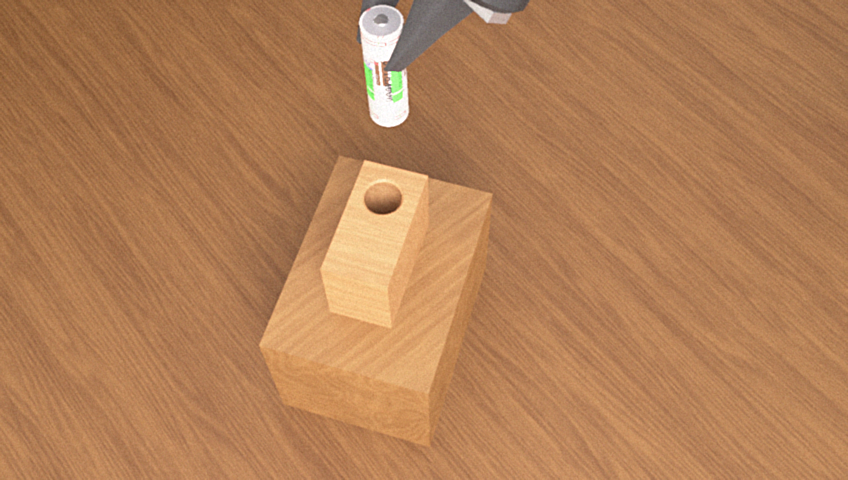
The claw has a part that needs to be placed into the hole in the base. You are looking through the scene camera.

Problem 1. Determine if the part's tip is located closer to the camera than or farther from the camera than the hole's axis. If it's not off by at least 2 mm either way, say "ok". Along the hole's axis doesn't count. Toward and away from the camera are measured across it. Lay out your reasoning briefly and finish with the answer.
Bottom at (389, 111), hole at (382, 197)
Gap along the axis ≈ 66.7 mm
Pushed straight in, it lands at (394, 178)
Its miss has a component of 17.3 px farther from the camera
Scale that way ≈ 1.4 px/mm
Offset = 17.3 / 1.4 = 12.4 mm
Answer: farther
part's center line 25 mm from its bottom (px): (386, 81)
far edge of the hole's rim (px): (381, 181)
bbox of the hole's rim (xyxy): [363, 181, 401, 213]
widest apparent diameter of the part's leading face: 39 px
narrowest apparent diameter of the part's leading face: 31 px
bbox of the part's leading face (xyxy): [369, 95, 408, 126]
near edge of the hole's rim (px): (384, 213)
